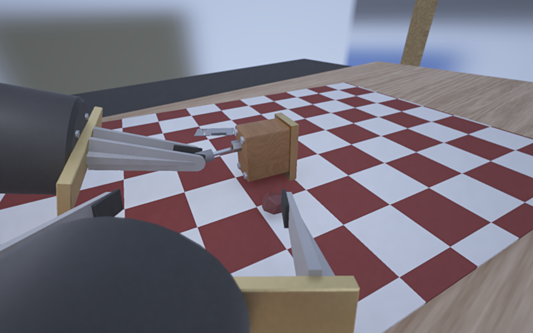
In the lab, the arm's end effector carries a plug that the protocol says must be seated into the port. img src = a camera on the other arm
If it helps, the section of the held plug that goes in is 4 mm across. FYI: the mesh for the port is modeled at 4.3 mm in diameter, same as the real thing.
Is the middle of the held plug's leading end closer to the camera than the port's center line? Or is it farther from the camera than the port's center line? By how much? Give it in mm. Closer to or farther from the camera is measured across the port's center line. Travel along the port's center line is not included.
Can't tell exactly from this view: probably between 2 mm closer and 15 mm farther. I'd look again from closer, or from another side.

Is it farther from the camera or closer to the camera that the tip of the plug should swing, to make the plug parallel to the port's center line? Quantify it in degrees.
Hard to tell from this view: probably between 32° closer and 11° farther. I'd look again from closer, or from another side.

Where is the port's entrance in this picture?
x=232, y=146

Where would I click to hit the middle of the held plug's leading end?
x=231, y=149

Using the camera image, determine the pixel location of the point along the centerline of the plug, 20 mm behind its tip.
x=210, y=155

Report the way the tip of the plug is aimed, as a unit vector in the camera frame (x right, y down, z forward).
[0.87, -0.28, 0.41]

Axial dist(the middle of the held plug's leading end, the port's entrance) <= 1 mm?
Yes

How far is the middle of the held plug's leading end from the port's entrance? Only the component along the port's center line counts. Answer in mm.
1 mm

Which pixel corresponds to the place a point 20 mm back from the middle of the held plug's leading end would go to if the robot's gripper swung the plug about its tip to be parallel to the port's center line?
x=209, y=154

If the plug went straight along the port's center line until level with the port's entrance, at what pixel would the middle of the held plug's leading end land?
x=231, y=149
